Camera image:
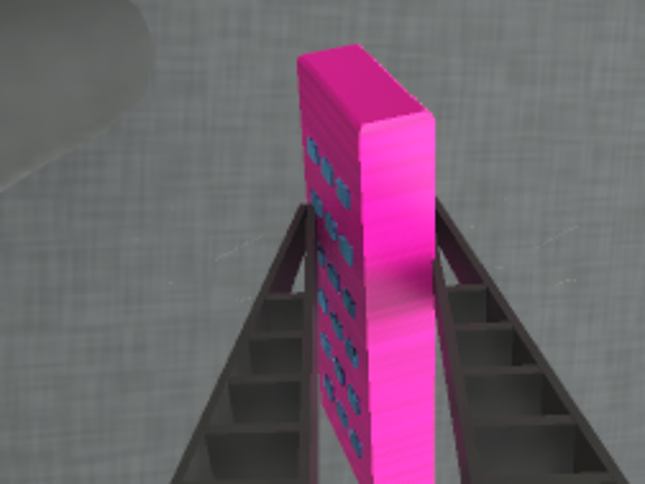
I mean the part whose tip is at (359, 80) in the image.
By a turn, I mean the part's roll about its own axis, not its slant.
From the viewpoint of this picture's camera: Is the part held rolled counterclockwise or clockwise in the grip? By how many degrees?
19.4° counterclockwise
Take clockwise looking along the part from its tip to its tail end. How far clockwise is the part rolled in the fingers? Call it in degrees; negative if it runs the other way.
-19.4
